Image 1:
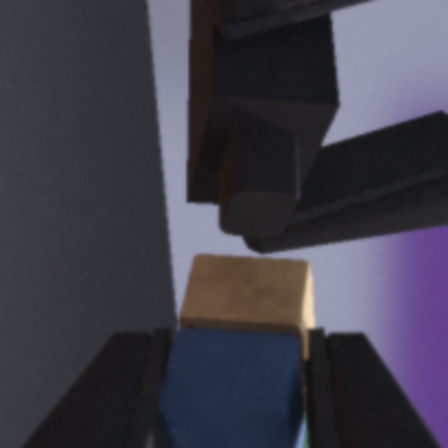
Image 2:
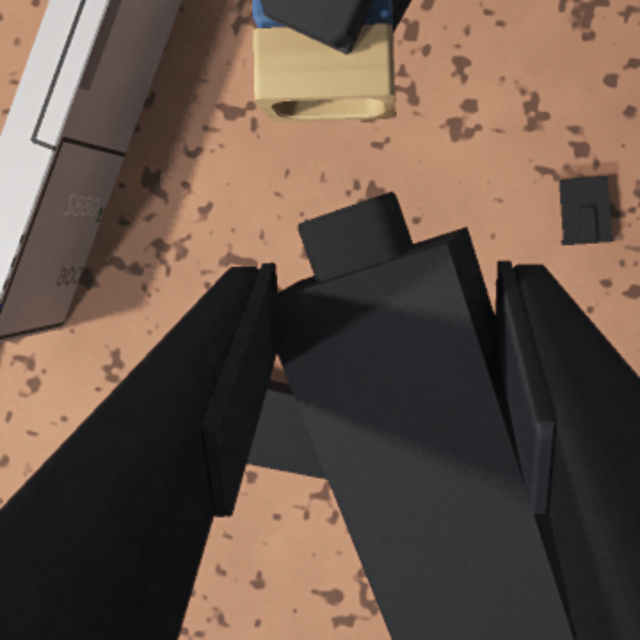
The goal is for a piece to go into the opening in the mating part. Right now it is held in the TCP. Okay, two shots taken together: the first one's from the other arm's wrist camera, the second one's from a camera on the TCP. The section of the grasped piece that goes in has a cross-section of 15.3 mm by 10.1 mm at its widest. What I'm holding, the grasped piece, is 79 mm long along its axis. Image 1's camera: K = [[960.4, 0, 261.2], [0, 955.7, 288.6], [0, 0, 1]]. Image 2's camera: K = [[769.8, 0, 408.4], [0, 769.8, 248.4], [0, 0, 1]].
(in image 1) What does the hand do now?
Tilt the piece's tail end 11 deg to the right and 15 deg away from the viewer, pivoting on its tip. Twist it 16 deg clockwise, as seen from its tail end. Move the piece 0.2 cm to the right and 0.2 cm away from the viewer. Then guide it straight in.
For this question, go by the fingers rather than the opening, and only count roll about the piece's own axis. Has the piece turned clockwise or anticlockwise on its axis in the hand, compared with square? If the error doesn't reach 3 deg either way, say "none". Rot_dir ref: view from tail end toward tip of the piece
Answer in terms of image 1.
anticlockwise
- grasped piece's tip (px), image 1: (258, 215)
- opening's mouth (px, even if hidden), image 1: (257, 305)
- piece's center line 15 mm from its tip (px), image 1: (255, 126)
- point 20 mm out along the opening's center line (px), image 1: (276, 201)
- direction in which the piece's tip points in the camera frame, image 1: [0.03, 0.93, -0.38]
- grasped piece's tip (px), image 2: (345, 207)
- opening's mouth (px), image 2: (329, 109)
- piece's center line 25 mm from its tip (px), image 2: (398, 355)
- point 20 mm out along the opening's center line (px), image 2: (333, 237)
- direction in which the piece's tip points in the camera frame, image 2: [-0.33, -0.94, -0.09]
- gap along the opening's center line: 1.5 cm
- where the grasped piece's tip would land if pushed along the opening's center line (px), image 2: (342, 111)
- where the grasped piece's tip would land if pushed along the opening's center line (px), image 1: (242, 295)
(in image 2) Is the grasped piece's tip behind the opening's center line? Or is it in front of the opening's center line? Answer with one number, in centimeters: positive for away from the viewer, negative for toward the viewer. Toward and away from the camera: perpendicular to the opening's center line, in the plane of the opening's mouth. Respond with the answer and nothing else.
0.2
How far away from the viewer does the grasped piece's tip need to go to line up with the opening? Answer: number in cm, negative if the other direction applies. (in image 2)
-0.2
